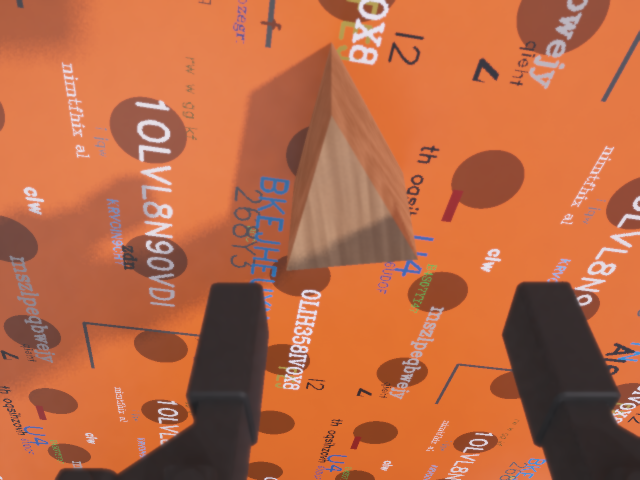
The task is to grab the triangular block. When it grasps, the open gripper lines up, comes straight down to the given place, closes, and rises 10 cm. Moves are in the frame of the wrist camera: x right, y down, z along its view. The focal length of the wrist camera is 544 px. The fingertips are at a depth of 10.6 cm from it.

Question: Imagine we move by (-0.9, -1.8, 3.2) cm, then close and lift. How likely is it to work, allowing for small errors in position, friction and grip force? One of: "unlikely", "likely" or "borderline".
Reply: borderline

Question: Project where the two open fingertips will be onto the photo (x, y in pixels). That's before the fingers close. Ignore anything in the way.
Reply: (244, 223) and (429, 221)
